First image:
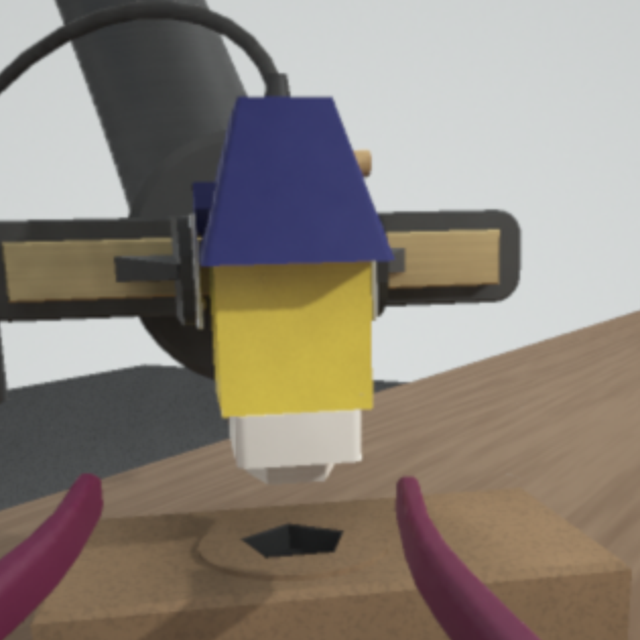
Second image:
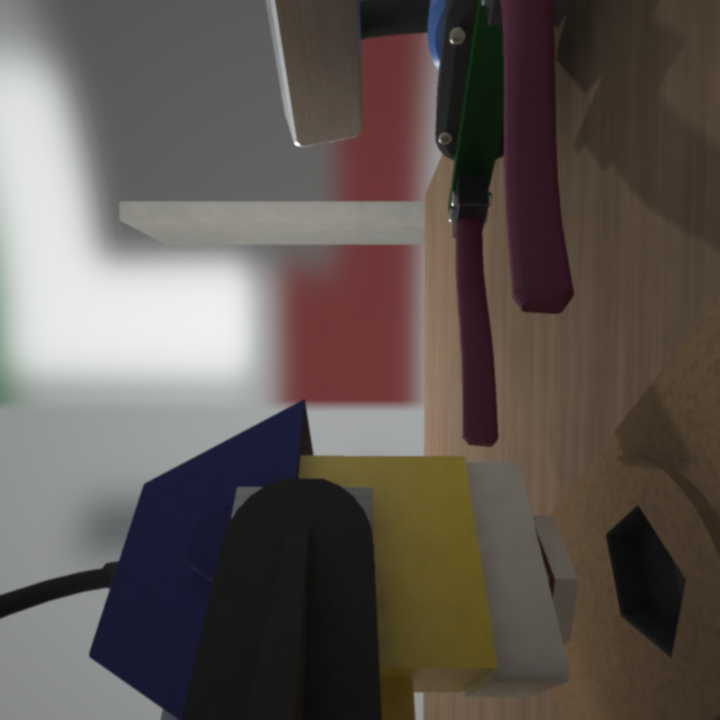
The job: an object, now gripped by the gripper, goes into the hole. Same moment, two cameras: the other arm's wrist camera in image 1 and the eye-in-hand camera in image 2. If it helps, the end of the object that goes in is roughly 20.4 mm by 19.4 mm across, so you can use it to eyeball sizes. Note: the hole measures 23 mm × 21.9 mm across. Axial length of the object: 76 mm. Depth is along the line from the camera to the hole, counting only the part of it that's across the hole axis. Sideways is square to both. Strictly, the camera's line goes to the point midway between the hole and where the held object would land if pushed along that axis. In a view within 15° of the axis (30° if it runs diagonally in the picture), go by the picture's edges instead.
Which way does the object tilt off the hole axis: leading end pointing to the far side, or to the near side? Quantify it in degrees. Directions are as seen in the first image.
0°
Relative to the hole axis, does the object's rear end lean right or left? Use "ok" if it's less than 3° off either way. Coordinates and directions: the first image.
ok
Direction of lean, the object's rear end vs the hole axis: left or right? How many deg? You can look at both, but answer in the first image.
0°
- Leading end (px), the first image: [292, 473]
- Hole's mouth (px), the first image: [294, 540]
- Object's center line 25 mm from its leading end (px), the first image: [287, 361]
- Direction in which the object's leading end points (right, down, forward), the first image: [0.02, 0.96, 0.26]
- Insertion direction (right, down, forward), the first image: [0.03, 0.97, 0.26]
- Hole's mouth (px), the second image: [641, 576]
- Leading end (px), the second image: [554, 576]
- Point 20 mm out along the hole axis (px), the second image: [531, 576]
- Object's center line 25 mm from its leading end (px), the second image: [416, 575]
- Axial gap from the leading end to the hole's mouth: 16 mm
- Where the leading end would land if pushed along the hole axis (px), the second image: [640, 576]
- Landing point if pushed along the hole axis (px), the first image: [295, 540]
